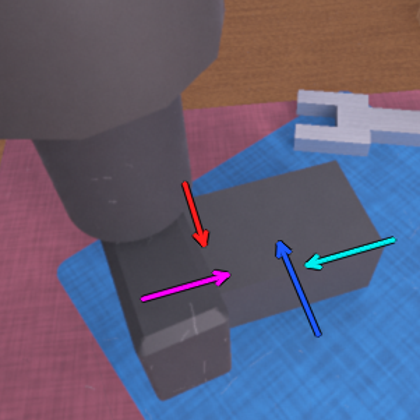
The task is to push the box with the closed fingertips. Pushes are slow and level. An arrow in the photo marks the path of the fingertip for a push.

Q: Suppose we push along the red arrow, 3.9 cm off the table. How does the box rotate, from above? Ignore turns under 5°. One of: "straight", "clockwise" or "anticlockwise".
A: anticlockwise
